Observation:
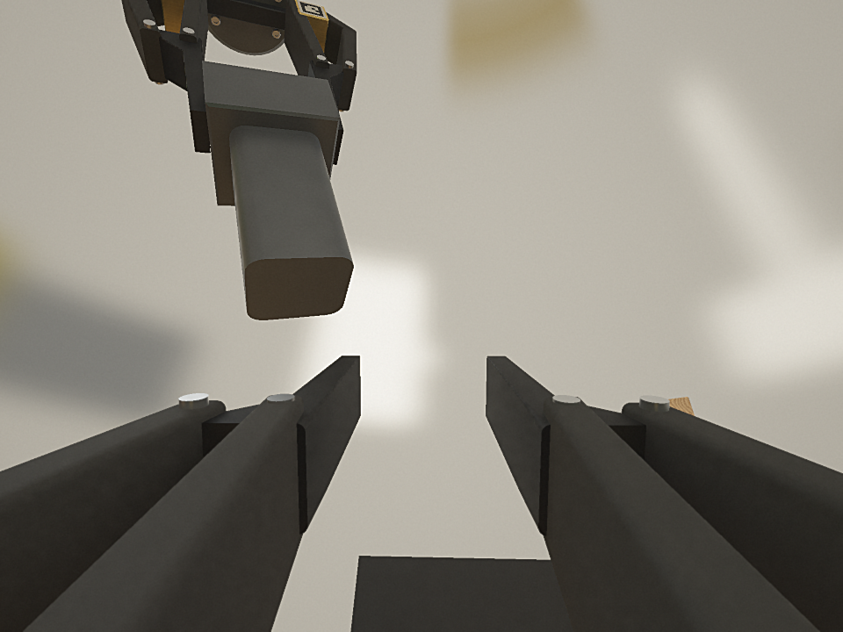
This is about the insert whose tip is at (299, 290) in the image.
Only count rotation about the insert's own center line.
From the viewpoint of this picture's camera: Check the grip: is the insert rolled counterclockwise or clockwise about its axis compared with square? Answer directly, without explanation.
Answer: counterclockwise
